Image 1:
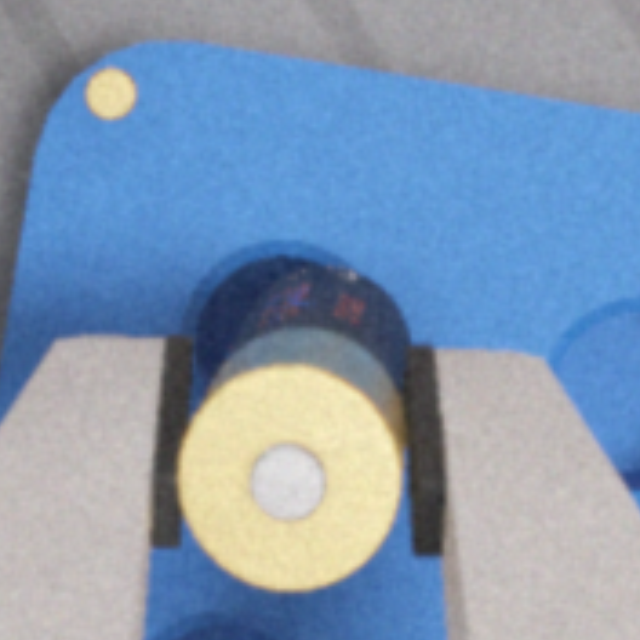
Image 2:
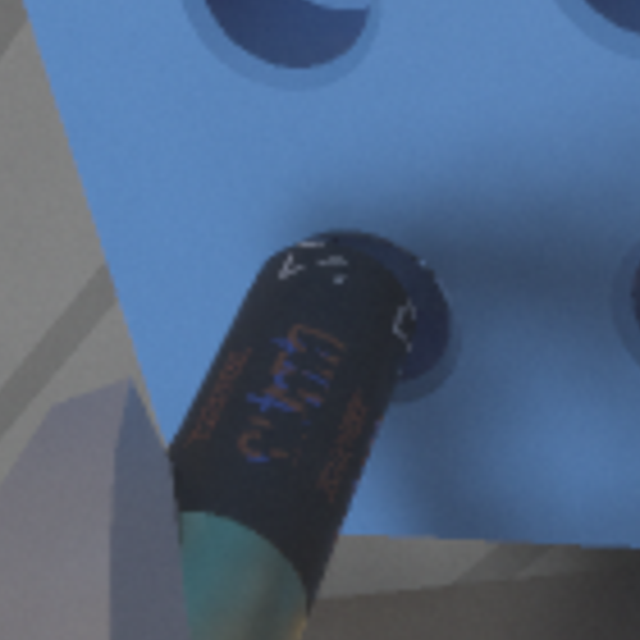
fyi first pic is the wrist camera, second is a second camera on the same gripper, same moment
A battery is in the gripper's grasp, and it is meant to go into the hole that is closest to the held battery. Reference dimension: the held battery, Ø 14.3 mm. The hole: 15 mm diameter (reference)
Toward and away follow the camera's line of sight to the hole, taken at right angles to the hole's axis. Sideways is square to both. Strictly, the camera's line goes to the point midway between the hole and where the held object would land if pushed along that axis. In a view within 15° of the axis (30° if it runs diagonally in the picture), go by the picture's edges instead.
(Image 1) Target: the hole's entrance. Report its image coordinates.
(282, 345)

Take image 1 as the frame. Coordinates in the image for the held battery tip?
(326, 351)

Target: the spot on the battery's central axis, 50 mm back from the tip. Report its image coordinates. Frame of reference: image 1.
(289, 479)

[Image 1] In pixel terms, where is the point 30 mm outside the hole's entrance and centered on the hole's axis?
(292, 380)

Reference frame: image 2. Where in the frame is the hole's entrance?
(363, 319)

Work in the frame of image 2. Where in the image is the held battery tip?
(333, 309)

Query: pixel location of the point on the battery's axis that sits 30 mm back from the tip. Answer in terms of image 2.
(228, 548)

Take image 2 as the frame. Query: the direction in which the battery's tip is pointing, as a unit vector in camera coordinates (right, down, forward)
[0.32, -0.53, 0.79]

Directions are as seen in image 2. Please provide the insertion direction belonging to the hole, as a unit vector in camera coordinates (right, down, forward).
[0.41, -0.47, 0.78]

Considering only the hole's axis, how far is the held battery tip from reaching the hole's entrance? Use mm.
4.1 mm

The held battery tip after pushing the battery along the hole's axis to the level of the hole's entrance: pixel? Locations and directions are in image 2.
(350, 284)

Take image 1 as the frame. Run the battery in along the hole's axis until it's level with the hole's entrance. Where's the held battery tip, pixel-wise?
(324, 347)

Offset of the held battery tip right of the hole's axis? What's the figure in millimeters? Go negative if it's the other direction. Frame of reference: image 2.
-2.6

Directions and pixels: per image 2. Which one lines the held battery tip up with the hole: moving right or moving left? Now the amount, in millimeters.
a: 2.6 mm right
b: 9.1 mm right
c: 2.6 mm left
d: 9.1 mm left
a

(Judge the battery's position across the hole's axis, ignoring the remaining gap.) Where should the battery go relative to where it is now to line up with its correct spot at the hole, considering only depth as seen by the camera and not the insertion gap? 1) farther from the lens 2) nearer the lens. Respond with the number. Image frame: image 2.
1

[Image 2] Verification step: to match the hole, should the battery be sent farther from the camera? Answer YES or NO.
YES

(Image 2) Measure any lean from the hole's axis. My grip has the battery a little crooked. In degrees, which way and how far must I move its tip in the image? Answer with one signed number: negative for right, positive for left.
-6.5°

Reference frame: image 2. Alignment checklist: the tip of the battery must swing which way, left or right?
right

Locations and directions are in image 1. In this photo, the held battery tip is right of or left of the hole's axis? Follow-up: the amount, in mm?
right, 3.5 mm

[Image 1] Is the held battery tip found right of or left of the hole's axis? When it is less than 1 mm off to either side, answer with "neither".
right
